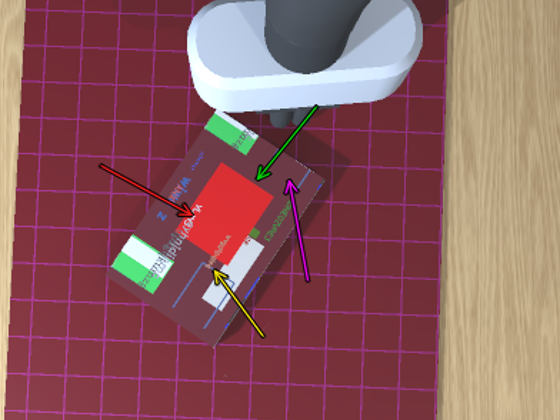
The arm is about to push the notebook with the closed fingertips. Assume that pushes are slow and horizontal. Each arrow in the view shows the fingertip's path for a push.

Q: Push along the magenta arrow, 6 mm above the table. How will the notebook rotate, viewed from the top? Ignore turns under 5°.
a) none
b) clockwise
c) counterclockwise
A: c
